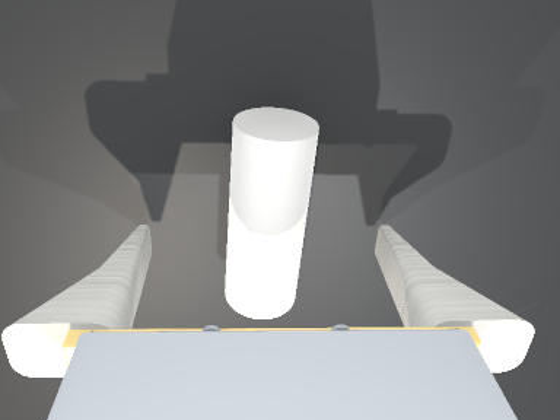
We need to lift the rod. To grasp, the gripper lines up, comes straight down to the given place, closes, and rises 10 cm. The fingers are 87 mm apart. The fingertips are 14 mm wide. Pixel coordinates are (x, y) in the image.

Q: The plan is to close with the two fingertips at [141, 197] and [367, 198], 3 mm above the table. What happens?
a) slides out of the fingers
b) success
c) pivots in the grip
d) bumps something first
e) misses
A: b
